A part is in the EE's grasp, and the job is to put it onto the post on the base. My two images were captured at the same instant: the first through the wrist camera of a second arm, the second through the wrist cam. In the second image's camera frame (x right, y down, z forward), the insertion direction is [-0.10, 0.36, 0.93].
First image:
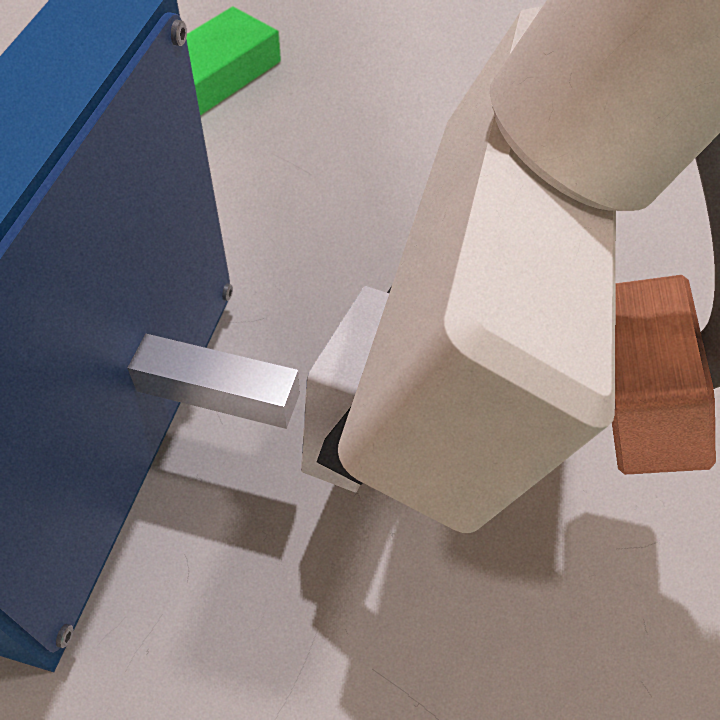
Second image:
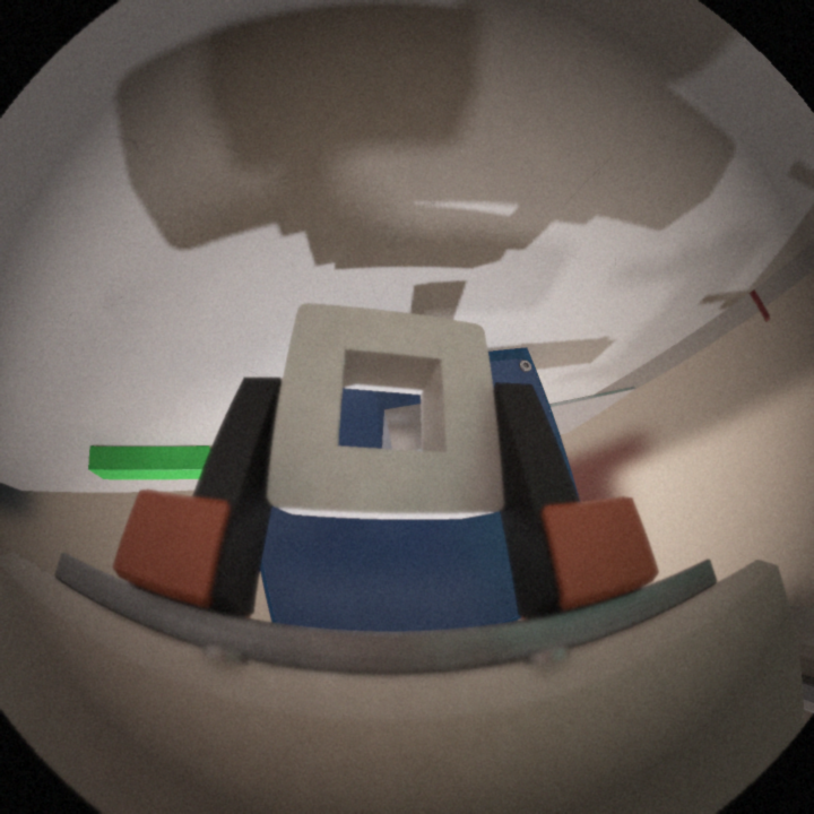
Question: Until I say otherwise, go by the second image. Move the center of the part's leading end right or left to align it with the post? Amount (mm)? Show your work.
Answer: Leading end at [381, 428], post at [412, 427]
Gap along the axis ≈ 9.9 mm
Pushed straight on, it lands at [380, 440]
Its miss has a component of 28.3 px left
Scale that way ≈ 3.66 px/mm
Offset = 28.3 / 3.66 = 7.7 mm
Final answer: 7.7 mm right
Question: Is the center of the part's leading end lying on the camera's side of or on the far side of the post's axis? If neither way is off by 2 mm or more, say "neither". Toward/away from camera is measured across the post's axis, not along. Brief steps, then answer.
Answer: The second image: leading end at [381, 428], post at [412, 427]
The first image: leading end at [333, 378], post at [292, 399]
Let g be the gap along the axis, d the offset away from the second image's camera, and s the offset to the right in the second image
s ≈ -7.7 mm
In the second image it looks -2.6 mm out along the axis: 0.33 g + 0.93 d + 0.13 s = -2.6
In the first image it looks 10.3 mm out along the axis: 0.98 g + 0.13 d - 0.16 s = 10.3
Solving: g = 9.9 mm, d = -5.2 mm
Final answer: Camera's side
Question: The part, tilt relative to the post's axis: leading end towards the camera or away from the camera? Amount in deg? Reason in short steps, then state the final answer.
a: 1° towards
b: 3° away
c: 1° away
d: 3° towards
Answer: If it were straight, the part would be seen about 18° from end-on
It's seen about 21° from end-on
Its back end leans 21 - 18 = 3° away from the camera, so its leading end points towards the camera
Final answer: d
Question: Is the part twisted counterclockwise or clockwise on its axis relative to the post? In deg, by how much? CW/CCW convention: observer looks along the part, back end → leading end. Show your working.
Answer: Across its leading end, its midline runs from [292, 422] to [464, 433]
Matched to the post, that would run from [292, 440] to [461, 417]
So it's rolled about 12° clockwise
Final answer: 12° clockwise
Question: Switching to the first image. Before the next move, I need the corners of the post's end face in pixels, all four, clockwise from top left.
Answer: [297, 370], [299, 393], [286, 429], [284, 406]
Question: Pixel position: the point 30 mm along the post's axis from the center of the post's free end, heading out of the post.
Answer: [390, 423]
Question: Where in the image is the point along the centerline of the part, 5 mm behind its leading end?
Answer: [348, 384]
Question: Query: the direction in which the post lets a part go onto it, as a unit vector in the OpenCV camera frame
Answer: [-0.96, -0.23, 0.13]
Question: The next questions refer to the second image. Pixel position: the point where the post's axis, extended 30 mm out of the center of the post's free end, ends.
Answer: [428, 376]
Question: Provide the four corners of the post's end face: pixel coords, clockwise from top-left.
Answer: [384, 409], [429, 402], [440, 445], [393, 454]
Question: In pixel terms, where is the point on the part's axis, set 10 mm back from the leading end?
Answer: [387, 413]
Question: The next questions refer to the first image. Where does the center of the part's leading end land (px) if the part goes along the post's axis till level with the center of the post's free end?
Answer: [301, 371]
